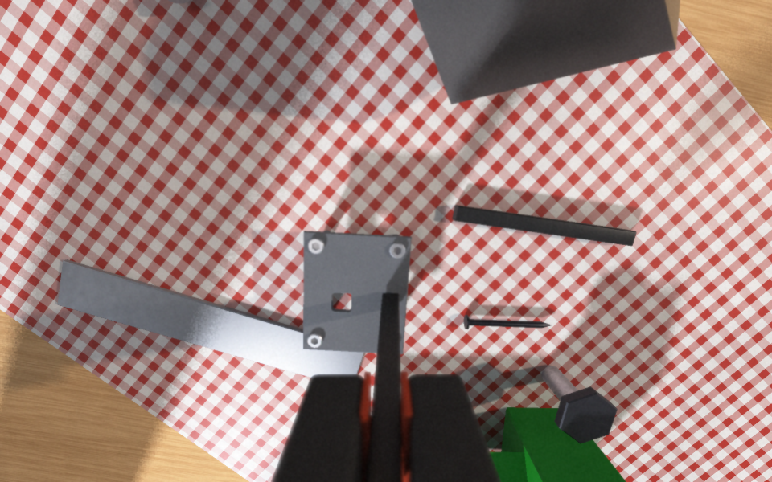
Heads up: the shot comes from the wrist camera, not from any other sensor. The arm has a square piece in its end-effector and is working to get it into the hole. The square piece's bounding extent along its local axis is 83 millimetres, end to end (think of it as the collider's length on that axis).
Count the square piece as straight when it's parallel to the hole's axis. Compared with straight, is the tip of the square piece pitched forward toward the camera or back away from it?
The tip is pitched forward toward the camera.

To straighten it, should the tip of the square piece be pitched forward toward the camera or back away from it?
The tip should be pitched back away from the camera.

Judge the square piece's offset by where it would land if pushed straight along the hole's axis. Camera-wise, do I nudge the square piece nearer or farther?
farther

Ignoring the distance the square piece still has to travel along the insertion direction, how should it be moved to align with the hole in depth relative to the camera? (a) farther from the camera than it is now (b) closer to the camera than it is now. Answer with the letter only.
a

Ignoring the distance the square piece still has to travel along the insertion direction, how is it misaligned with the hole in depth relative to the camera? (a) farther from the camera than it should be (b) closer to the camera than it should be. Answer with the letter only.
b

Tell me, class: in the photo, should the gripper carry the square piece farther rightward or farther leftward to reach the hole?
It should carry it farther leftward.
